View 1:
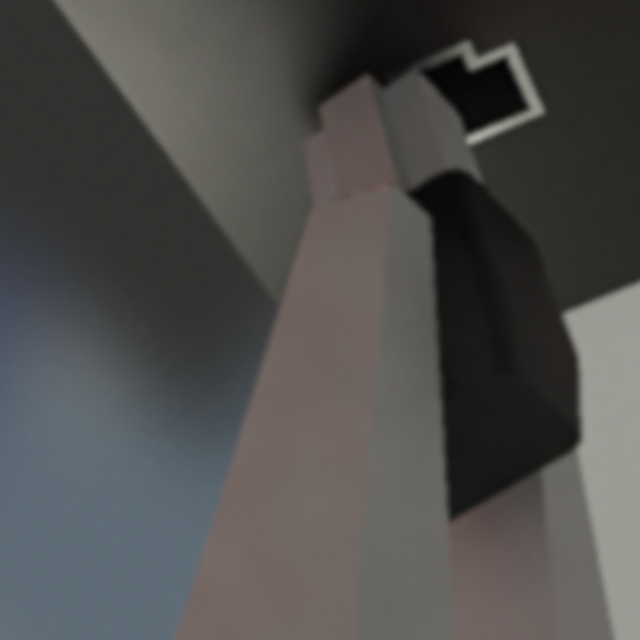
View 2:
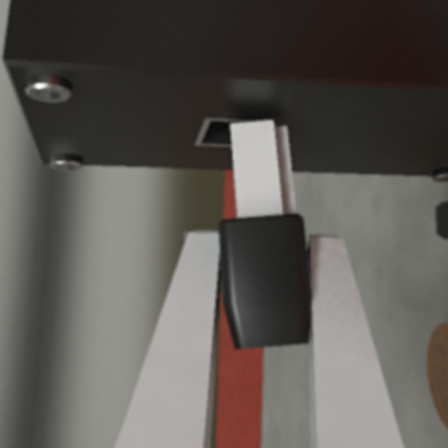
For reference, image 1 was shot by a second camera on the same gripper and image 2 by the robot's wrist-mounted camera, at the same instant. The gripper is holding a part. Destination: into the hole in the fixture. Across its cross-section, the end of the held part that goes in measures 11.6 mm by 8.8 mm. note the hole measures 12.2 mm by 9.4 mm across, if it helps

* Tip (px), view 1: (380,127)
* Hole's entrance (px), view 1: (453,110)
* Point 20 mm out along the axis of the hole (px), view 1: (516,291)
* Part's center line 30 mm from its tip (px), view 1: (459,420)
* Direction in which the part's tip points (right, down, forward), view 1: [-0.18, -0.55, 0.82]
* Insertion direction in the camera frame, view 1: [-0.19, -0.59, 0.78]
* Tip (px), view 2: (252,132)
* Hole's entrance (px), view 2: (226,133)
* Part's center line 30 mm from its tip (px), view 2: (269,327)
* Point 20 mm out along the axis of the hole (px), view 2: (227,251)
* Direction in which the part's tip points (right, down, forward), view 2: [-0.08, -0.93, 0.35]
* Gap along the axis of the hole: 1.7 mm
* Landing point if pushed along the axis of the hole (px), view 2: (252,122)
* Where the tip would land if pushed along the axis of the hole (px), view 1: (376,113)
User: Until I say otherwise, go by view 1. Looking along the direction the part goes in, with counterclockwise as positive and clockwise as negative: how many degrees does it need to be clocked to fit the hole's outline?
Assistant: -12.5°
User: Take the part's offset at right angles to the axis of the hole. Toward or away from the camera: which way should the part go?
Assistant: Away from the camera
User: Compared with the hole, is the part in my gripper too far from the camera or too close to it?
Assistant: It's too close to the camera.
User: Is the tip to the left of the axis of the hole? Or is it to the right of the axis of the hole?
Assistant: Left
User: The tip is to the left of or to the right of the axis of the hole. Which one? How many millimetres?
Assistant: Left, 6.3 mm
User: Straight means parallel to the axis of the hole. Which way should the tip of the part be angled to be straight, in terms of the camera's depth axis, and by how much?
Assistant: Toward the camera, 3.4°
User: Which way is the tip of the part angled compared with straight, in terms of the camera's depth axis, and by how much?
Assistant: Away from the camera, 3.4°
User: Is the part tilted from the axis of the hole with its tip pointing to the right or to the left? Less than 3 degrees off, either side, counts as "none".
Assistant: none
